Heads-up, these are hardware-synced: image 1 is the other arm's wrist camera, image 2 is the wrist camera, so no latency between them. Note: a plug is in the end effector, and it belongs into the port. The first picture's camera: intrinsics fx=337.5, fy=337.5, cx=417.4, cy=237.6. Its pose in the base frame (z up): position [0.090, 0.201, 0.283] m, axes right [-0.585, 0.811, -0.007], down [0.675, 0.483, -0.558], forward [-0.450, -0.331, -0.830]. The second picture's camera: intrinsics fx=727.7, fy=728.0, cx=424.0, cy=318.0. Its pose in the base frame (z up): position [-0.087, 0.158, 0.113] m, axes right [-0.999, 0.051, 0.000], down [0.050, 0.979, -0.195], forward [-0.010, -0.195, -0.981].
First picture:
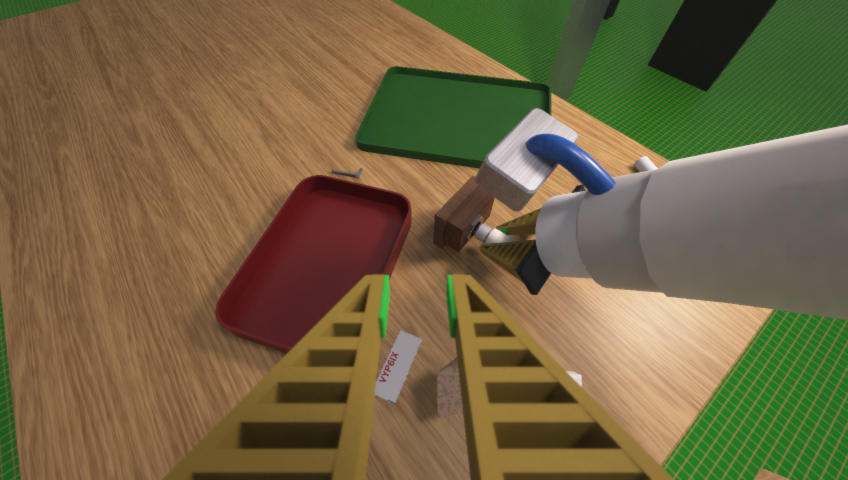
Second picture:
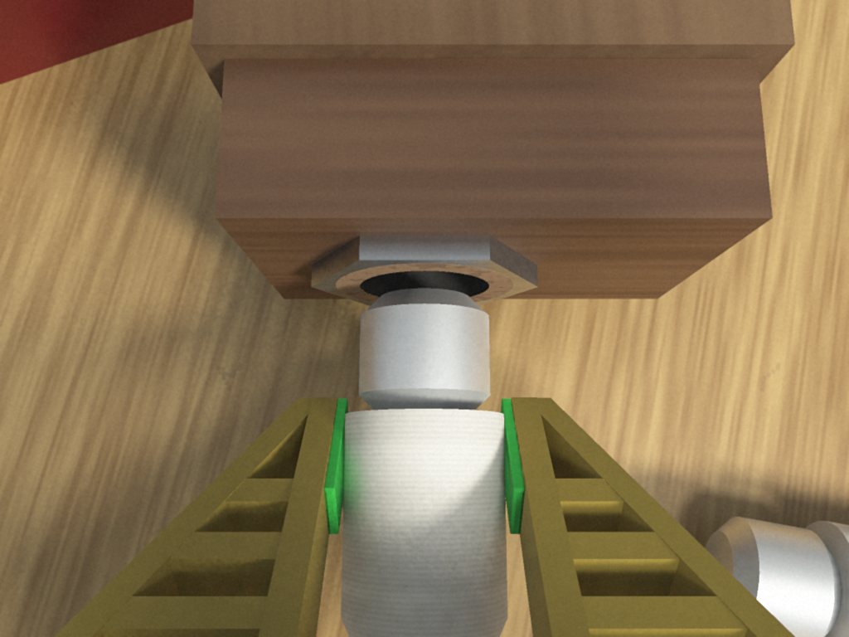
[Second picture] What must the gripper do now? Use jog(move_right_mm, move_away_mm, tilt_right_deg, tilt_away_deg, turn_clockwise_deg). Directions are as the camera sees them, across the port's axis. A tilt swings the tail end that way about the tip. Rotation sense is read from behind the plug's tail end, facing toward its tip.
jog(0.0, 0.0, 0, 0, 0)
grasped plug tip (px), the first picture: x=477, y=229
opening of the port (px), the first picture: x=475, y=228
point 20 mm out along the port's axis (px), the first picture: x=494, y=239
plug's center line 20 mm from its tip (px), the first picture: x=495, y=240
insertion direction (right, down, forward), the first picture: [-0.78, -0.52, 0.35]
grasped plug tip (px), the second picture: x=424, y=298
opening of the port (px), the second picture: x=424, y=286
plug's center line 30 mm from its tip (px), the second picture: x=424, y=557
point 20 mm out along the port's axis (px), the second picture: x=424, y=453
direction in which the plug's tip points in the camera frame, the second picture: [0.00, -0.98, 0.20]
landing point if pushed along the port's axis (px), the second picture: x=424, y=286
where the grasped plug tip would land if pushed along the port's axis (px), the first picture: x=475, y=228
